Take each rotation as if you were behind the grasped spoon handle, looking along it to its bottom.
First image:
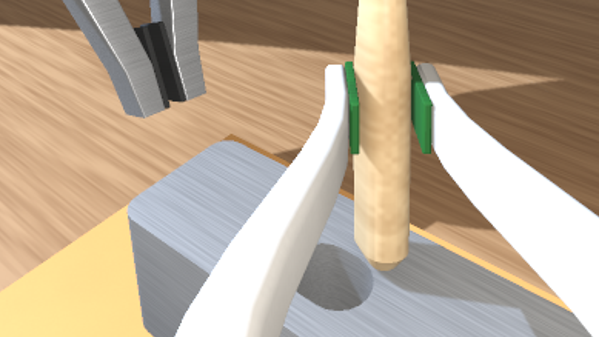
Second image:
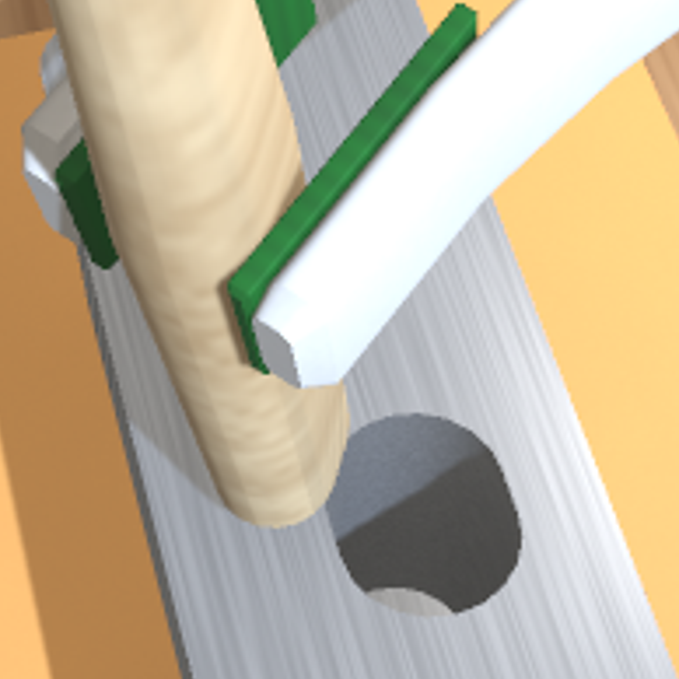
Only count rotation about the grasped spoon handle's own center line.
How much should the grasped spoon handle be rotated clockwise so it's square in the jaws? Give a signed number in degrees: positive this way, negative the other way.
21.7
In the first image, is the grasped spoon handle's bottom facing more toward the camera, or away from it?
away
